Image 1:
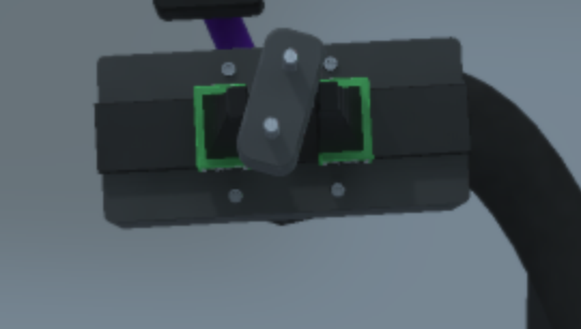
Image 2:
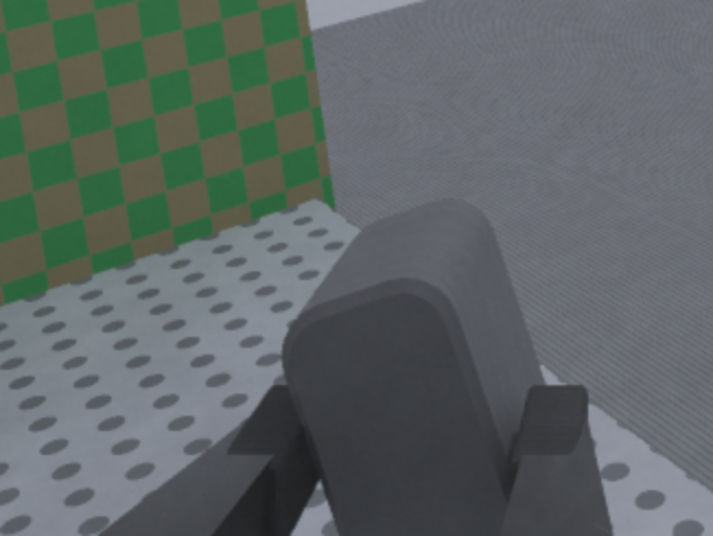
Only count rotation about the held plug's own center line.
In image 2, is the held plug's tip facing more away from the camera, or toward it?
Away
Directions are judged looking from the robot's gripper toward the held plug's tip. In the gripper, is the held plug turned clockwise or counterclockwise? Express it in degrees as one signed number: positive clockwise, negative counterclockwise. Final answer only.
-19
